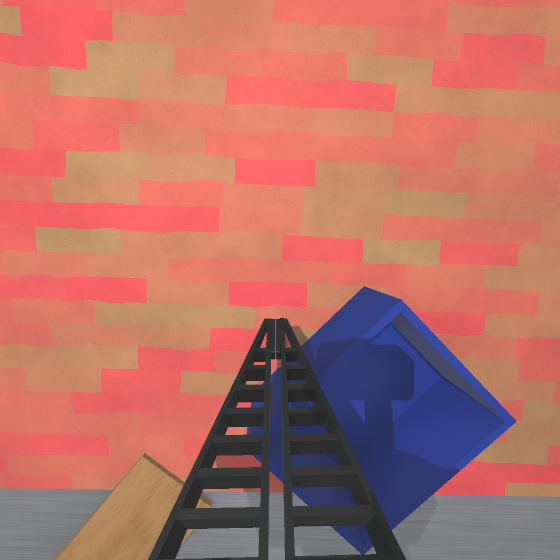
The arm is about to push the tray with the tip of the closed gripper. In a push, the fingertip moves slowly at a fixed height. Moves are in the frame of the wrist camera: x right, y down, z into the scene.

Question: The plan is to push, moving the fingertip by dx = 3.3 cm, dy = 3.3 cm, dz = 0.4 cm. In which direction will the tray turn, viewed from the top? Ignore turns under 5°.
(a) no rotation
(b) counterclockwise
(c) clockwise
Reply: a
